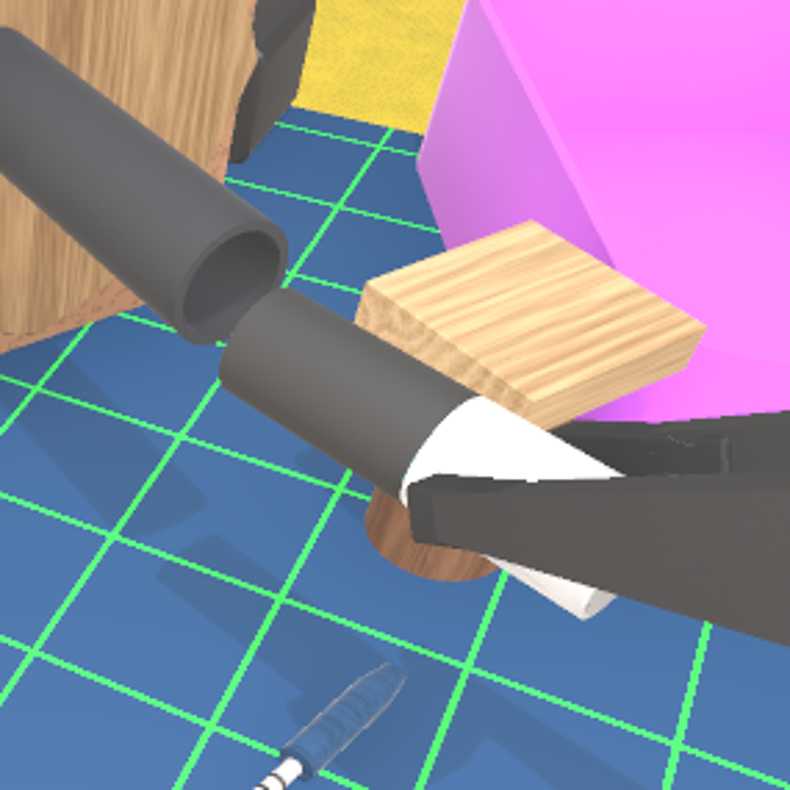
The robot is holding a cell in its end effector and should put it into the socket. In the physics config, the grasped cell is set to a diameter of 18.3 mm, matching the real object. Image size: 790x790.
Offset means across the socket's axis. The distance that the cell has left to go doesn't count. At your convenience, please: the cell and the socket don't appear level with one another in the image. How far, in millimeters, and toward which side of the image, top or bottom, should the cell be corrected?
Toward the top, 4 mm
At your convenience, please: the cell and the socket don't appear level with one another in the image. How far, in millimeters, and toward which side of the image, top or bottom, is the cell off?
Toward the bottom, 4 mm
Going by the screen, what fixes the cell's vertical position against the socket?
Bring it higher
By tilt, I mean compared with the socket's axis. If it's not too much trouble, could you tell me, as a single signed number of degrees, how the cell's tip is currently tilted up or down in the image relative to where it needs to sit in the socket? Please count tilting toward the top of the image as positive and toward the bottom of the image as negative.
-8°
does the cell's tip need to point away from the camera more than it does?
yes
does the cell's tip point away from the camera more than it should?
no
